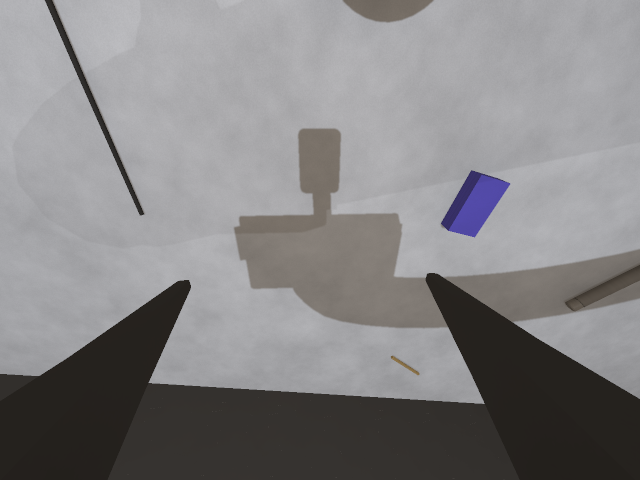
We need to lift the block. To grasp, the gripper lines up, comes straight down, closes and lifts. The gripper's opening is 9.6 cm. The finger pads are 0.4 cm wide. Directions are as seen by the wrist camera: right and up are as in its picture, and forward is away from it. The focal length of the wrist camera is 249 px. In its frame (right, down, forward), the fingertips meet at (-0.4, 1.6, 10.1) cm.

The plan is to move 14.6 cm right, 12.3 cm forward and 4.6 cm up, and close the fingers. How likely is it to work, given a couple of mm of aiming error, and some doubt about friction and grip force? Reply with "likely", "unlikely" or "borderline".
borderline

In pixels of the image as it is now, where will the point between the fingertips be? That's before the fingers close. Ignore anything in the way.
(477, 207)

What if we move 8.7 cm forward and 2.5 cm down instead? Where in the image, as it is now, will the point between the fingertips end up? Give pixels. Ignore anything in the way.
(314, 293)

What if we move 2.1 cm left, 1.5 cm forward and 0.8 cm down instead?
(266, 291)

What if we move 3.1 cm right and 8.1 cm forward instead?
(357, 262)

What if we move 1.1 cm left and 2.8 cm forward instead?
(292, 271)
